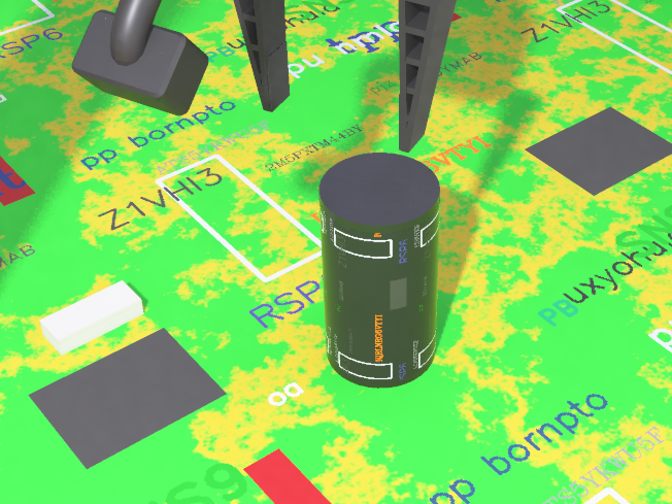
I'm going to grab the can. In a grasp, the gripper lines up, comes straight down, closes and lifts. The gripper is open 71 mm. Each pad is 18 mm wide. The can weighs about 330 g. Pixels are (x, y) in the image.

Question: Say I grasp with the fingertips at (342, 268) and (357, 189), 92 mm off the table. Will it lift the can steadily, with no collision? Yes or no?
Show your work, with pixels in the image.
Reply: Way in: clear.
The fingers overlap it by 30 mm from their tips.
Width at the pads: 63 mm
Once gripped, the pads press on it about 15° from head-on.
Weight: about 330 g
Center of mass: (380, 272), 17 mm horizontally from the middle of where it's gripped
The pads can hold that.
Answer: Yes
